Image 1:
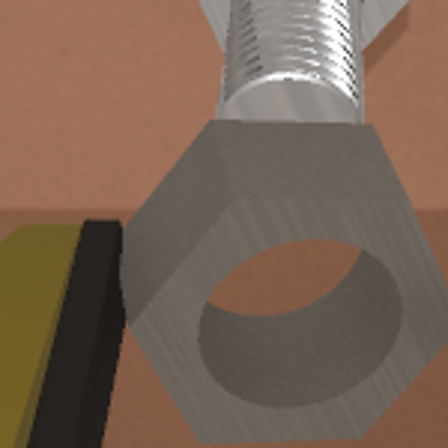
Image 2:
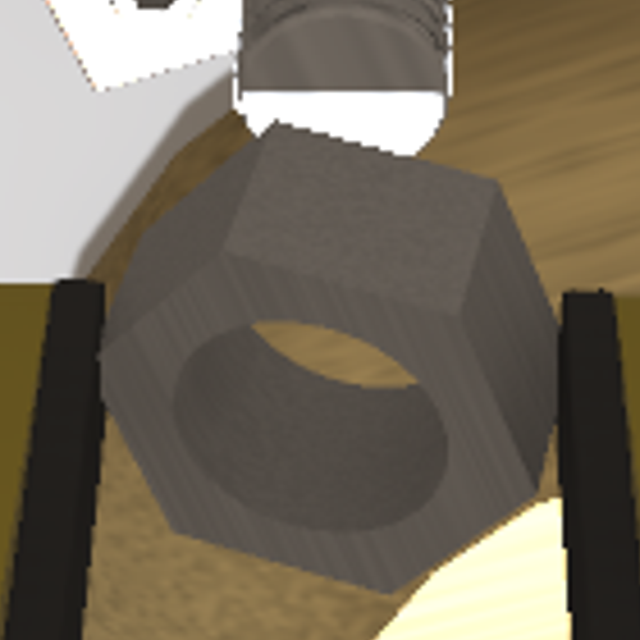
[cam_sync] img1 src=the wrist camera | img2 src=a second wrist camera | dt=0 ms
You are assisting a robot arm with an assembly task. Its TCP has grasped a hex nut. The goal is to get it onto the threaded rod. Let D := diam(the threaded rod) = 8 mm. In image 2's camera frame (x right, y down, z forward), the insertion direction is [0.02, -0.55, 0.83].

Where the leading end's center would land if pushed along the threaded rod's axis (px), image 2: [358, 106]
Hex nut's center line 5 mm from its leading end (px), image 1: [293, 301]
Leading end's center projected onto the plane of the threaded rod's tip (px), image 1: [278, 132]
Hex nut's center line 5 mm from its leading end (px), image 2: [322, 390]
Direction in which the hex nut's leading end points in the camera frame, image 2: [0.23, -0.54, 0.81]
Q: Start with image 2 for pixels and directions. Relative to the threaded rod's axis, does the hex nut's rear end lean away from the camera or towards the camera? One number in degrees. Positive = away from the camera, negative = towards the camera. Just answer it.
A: +1
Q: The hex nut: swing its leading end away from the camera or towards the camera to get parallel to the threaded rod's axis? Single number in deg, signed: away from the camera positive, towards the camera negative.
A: +1
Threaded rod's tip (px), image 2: [343, 97]
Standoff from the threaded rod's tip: 9.6 mm
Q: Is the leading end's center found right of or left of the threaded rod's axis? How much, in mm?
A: Right, 0.6 mm
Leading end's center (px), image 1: [272, 238]
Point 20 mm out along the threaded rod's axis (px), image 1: [277, 392]
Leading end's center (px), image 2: [357, 286]
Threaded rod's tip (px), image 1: [289, 138]
